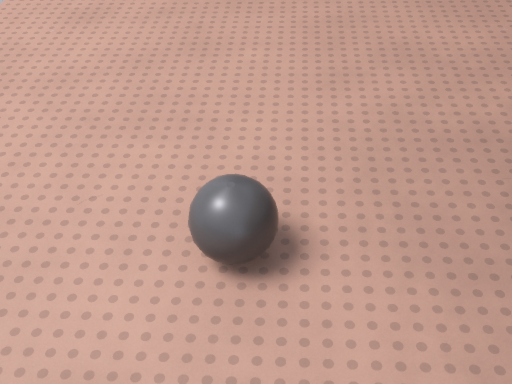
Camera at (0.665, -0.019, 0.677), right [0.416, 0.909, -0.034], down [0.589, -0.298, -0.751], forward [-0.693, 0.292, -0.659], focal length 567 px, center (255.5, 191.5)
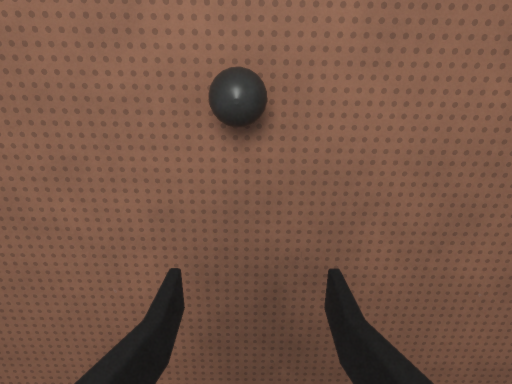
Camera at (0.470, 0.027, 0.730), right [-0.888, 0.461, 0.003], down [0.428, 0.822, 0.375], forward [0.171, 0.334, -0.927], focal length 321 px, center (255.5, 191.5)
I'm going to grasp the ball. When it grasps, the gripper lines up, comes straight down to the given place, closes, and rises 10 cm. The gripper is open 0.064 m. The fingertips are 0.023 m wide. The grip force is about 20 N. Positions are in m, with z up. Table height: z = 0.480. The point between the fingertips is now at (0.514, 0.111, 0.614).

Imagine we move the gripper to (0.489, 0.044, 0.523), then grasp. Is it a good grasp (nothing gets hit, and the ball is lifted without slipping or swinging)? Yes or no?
No
